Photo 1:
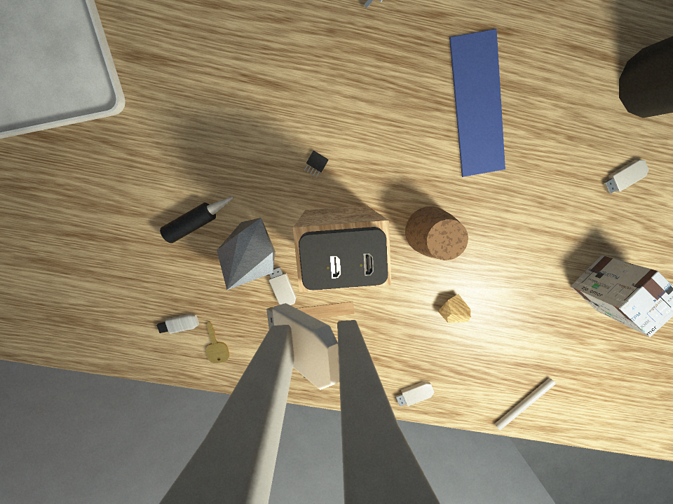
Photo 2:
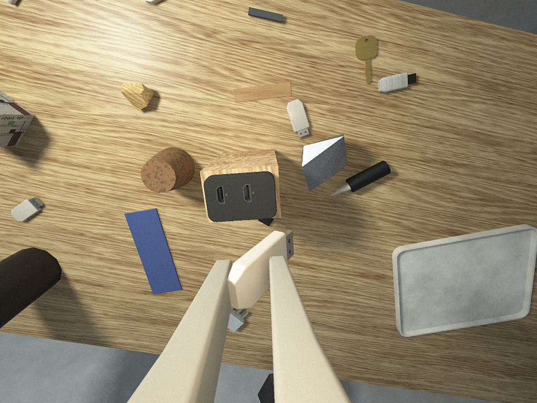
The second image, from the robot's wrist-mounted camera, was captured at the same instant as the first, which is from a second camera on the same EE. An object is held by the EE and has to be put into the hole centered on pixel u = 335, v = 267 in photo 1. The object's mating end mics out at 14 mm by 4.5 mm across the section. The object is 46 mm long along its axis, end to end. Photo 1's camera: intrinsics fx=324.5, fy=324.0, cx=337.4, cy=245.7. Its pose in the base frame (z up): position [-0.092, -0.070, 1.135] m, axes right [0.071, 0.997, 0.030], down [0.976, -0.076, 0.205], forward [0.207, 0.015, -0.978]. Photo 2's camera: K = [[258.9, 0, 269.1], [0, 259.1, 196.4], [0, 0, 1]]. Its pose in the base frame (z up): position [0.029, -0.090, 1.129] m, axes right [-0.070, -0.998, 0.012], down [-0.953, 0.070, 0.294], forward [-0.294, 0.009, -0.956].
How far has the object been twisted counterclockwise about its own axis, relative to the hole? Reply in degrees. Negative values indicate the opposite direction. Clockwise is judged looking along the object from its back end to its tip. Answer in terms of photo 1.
0
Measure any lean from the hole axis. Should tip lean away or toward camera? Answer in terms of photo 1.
toward
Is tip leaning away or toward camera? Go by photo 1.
away
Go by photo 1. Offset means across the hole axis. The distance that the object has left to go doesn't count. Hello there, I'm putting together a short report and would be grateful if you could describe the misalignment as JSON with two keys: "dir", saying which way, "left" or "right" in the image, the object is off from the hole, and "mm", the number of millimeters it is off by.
{"dir": "left", "mm": 28.4}
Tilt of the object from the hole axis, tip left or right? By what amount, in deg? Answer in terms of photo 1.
Left, 32°
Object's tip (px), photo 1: (273, 322)
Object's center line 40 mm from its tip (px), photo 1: (324, 357)
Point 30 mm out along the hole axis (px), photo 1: (336, 280)
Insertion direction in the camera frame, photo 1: [-0.03, -0.21, 0.98]
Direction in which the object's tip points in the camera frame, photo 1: [-0.58, -0.09, 0.81]
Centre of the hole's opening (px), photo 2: (247, 193)
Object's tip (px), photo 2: (289, 241)
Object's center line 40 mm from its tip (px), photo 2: (242, 286)
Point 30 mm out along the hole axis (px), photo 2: (244, 204)
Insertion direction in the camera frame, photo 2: [-0.01, -0.29, 0.96]
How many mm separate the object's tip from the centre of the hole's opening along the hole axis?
Unclear at this size: roughly 86 to 110 mm. A closer look would settle it.
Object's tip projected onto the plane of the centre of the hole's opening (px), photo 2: (280, 193)
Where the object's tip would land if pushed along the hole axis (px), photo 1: (294, 266)
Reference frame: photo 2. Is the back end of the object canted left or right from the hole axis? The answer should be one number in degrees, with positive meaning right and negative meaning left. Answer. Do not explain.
-33
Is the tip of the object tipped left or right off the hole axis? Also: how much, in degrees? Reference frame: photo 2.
Right, 33°
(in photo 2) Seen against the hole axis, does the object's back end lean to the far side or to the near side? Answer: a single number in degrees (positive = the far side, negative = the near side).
+7
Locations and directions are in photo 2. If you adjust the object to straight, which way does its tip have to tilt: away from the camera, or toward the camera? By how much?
Away from the camera, 7 degrees
